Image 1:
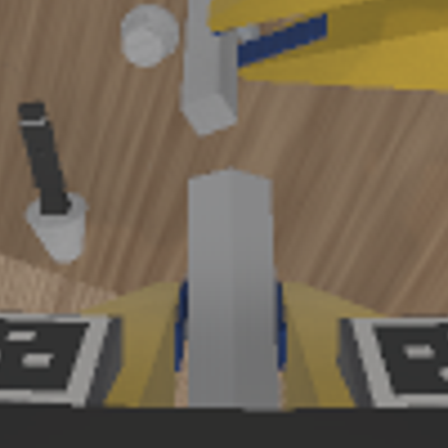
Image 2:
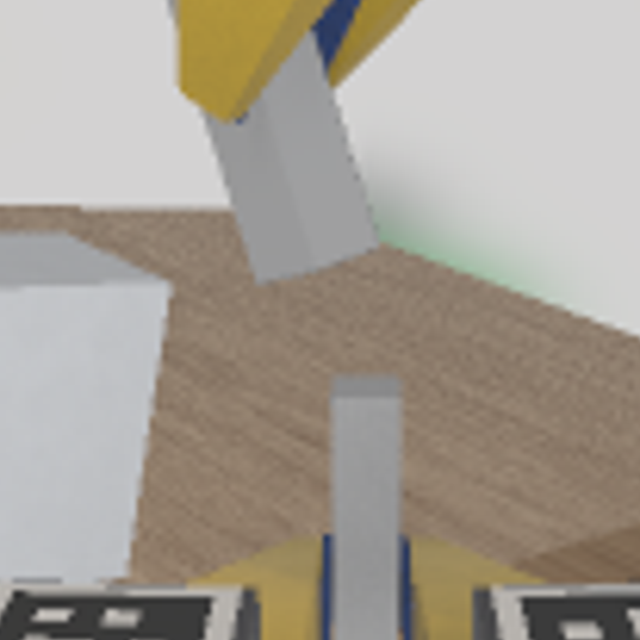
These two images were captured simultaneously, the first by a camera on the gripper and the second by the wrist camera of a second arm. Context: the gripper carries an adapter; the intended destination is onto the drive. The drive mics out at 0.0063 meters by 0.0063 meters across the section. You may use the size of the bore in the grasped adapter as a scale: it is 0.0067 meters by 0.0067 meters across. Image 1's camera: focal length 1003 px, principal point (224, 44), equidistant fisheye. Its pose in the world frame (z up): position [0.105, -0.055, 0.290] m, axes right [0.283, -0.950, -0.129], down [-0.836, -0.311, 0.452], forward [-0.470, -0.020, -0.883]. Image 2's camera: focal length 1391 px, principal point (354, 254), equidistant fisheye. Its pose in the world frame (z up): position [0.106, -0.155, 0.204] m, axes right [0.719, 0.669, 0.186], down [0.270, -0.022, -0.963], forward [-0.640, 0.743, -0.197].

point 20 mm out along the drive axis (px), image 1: (205, 214)
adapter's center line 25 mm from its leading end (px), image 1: (231, 363)
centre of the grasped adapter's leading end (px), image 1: (228, 188)
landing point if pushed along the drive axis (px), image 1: (228, 131)
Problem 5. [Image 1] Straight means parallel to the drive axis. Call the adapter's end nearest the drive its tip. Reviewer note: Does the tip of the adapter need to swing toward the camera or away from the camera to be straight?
The tip needs to swing 18° away from the camera.
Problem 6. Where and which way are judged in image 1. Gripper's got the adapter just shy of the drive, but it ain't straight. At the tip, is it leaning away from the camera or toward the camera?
Toward
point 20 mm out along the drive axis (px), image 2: (365, 173)
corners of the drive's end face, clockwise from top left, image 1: (179, 107), (218, 91), (238, 122), (199, 136)
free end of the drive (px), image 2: (365, 387)
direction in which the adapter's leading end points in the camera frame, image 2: [0.30, 0.95, 0.10]
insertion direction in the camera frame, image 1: [0.01, -0.59, 0.81]
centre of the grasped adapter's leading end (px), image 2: (320, 263)
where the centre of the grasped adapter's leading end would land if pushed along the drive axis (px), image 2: (321, 391)
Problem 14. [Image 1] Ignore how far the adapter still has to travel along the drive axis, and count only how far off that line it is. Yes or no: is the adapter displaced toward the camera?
No
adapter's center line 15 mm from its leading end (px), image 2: (269, 102)
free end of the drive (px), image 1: (209, 114)
